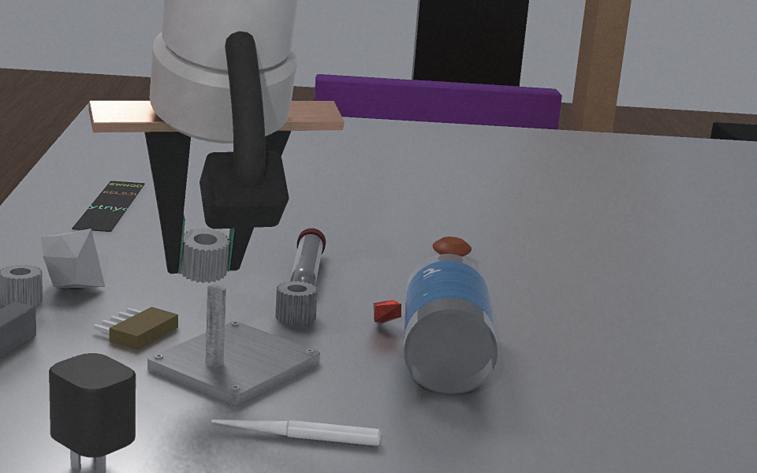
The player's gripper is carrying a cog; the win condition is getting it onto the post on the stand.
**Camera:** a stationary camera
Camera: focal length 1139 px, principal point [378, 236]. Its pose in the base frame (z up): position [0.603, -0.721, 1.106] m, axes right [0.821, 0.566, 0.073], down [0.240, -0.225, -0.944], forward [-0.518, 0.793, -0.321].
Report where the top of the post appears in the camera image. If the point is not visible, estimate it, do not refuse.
[216, 287]
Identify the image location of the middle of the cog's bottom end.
[203, 270]
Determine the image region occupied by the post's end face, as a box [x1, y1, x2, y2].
[207, 284, 226, 291]
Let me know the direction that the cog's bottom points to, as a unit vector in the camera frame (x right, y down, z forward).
[-0.13, 0.88, 0.46]
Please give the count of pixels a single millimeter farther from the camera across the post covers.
0.7
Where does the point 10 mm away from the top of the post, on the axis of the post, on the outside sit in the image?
[217, 270]
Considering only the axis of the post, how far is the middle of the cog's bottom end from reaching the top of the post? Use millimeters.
9 mm
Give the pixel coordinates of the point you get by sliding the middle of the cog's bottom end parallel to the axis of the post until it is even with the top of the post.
[202, 286]
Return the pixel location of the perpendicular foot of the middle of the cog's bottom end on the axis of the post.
[217, 272]
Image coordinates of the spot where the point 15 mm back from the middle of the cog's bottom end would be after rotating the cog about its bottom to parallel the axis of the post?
[203, 245]
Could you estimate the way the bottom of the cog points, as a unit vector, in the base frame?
[-0.14, 0.09, -0.99]
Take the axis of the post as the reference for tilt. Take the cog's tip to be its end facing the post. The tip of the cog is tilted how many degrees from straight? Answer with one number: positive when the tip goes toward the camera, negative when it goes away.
-9.2°
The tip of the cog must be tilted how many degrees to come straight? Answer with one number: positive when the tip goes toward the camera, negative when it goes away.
+9.2°
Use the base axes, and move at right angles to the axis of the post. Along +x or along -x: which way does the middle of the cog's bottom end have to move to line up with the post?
+x
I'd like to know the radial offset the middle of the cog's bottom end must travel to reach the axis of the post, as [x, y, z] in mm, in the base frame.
[6.5, 4.4, 0.0]
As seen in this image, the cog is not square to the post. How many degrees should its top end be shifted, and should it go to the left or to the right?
2.4 degrees, to the left
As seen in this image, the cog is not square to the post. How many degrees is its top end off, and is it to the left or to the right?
2.4 degrees, to the right
